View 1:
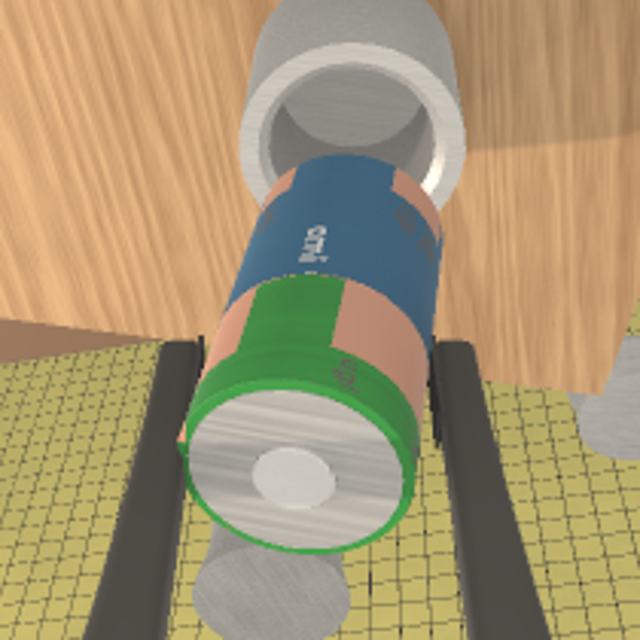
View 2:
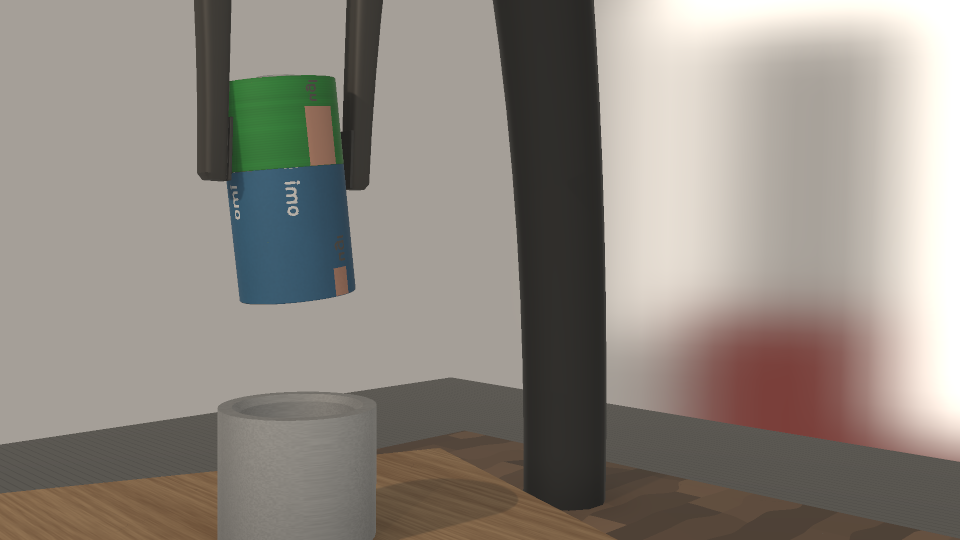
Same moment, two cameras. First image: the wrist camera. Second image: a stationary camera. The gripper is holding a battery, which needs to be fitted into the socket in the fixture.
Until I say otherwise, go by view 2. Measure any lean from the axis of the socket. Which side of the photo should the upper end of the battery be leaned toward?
The right.
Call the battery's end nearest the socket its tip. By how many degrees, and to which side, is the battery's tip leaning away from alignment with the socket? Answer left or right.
6 degrees, right
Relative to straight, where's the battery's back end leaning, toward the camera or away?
It's leaning toward the camera.
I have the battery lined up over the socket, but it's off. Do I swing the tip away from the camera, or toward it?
Toward the camera.
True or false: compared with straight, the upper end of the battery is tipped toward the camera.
True
